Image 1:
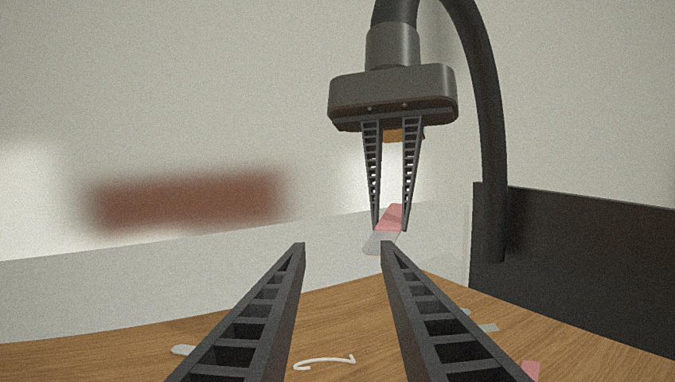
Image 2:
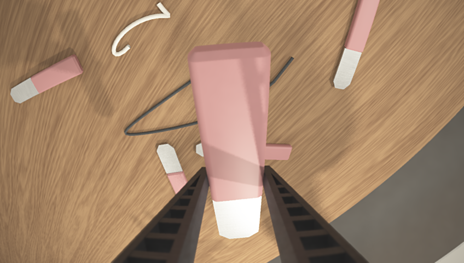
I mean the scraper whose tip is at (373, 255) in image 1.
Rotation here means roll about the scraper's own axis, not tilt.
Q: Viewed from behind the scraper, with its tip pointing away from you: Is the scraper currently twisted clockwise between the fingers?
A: No
